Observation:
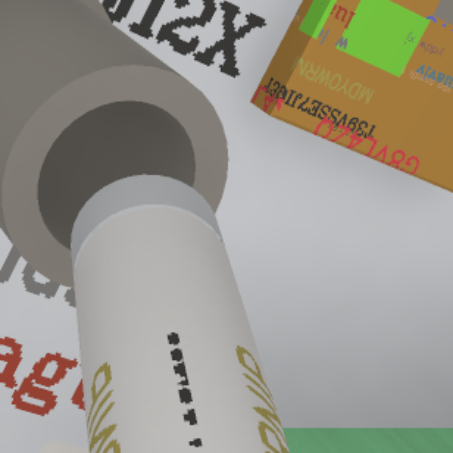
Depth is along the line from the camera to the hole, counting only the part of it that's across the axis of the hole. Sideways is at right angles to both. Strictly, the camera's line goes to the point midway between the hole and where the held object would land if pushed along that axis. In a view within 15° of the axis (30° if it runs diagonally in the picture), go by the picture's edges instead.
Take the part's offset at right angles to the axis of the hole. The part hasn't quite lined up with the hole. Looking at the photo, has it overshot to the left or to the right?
It has overshot to the left.

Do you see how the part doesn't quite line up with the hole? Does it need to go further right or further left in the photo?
It needs to go further right.

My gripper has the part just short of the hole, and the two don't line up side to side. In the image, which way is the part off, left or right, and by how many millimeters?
Left, 2 mm

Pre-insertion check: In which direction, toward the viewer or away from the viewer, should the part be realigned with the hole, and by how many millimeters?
Toward the viewer, 3 mm

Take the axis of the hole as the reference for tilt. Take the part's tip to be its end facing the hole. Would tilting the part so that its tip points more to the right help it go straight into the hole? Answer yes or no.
no

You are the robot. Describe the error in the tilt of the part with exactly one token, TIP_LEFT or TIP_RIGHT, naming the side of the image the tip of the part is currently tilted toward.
TIP_RIGHT
